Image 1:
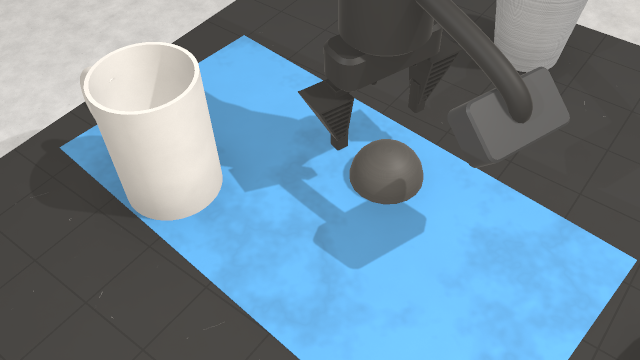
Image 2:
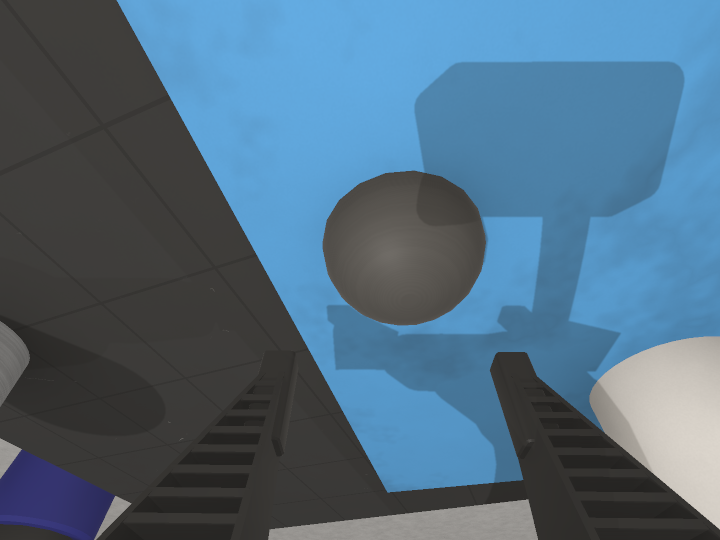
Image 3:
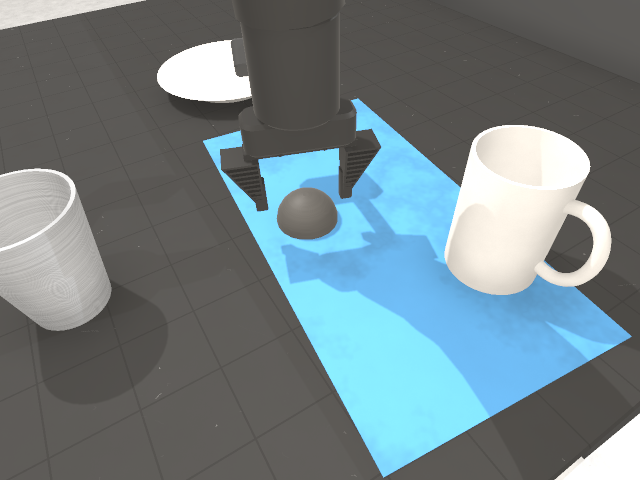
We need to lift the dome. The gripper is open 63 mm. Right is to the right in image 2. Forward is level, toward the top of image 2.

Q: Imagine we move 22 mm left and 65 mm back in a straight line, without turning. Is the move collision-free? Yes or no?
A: Yes
